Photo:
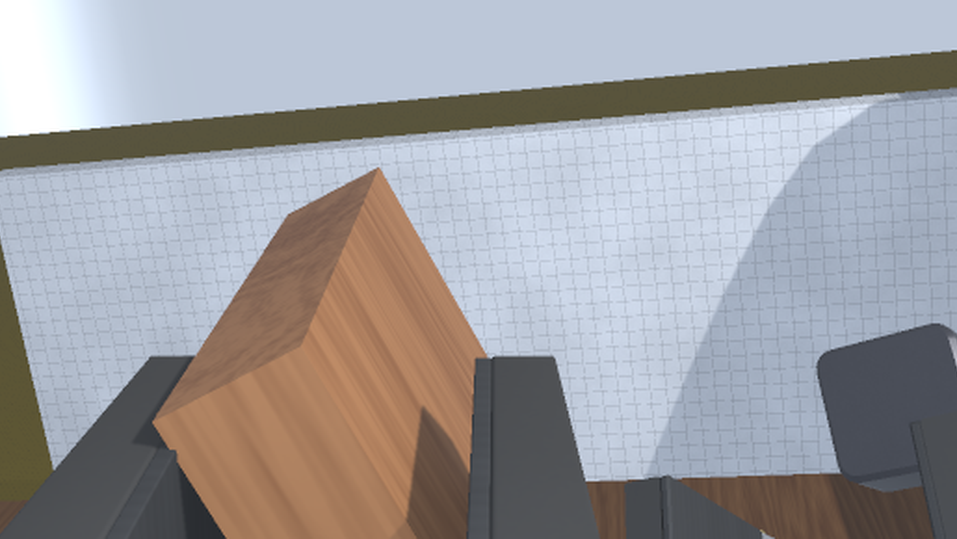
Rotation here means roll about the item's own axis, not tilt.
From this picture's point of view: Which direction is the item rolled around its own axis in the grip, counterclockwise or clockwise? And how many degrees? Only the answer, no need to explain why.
28° counterclockwise
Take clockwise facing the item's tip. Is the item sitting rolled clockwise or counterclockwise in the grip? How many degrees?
28° clockwise
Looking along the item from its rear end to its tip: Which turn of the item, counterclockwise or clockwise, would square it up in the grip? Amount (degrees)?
28° clockwise
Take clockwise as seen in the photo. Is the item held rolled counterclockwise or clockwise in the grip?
counterclockwise
